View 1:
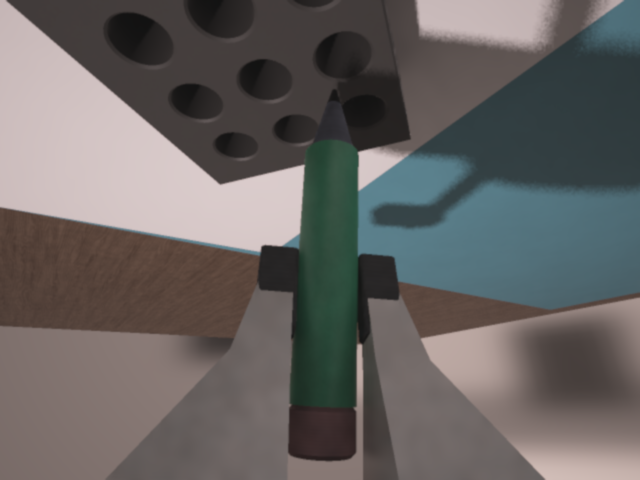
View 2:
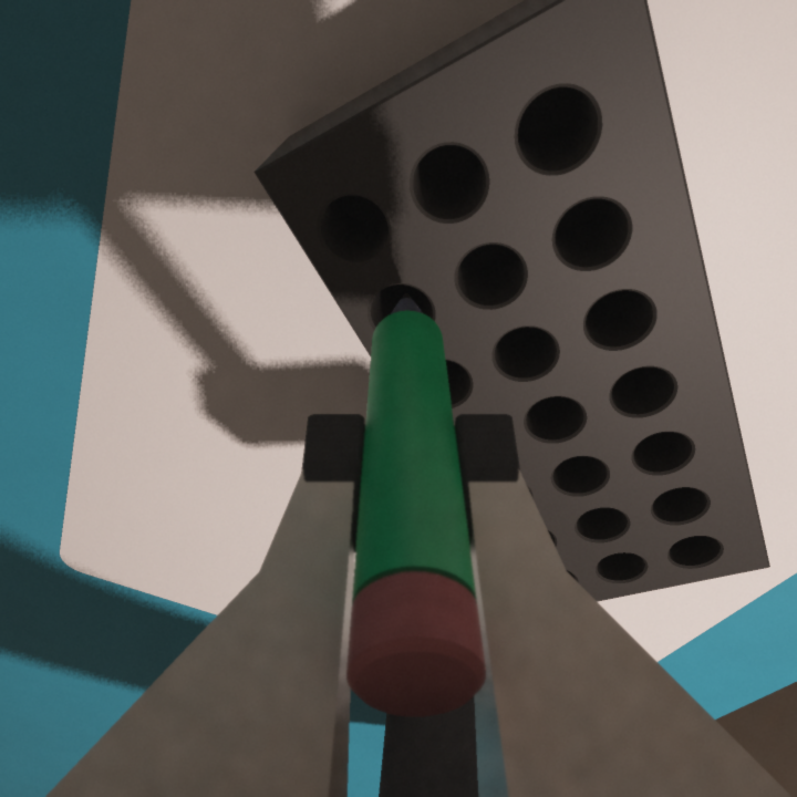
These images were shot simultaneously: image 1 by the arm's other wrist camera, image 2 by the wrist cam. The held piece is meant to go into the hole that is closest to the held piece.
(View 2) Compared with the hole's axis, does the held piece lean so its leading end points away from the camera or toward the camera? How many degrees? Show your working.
If it were straight, the held piece would be seen about 28° from end-on
It's seen about 25° from end-on
Its back end leans 28 - 25 = 3° toward the camera, so its leading end points away from the camera
=> Away, 3°
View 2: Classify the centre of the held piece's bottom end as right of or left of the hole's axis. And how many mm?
Right, 0.5 mm
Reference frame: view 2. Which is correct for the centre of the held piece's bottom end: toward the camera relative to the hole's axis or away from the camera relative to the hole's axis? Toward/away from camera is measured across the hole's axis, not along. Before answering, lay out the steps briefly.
View 2: leading end at [406, 296], hole at [401, 314]
View 1: leading end at [334, 90], hole at [343, 58]
Let g be the gap along the axis, d the offset away from view 2's camera, and s the offset to the right in view 2
s ≈ 0.5 mm
In view 2 it looks -4.9 mm out along the axis: 0.49 g + 0.87 d = -4.9
In view 1 it looks 9.0 mm out along the axis: 0.67 g - 0.68 d - 0.3 s = 9.0
Solving: g = 5.1 mm, d = -8.5 mm
=> Toward
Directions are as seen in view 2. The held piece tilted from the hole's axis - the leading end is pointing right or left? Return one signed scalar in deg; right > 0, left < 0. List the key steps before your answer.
Leading end at [406, 296]
50 mm back along its center line: [409, 409]
If it were straight, that would be at [387, 417]
The difference has a component of 20.2 px right
At about 5.25 px/mm, that's 20.2 / 5.25 = 3.8 mm
Its back end leans asin(3.8 / 50) = 4° that way, so its leading end points left
=> -4
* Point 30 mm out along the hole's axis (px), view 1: [350, 138]
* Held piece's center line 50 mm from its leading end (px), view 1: [328, 235]
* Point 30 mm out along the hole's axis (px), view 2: [391, 376]
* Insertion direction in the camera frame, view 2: [0.08, -0.61, 0.79]
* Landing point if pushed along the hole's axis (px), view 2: [407, 287]
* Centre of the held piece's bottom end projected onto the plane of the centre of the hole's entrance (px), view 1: [333, 78]
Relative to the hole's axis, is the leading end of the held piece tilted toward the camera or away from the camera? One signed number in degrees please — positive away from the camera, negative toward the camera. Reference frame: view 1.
-1
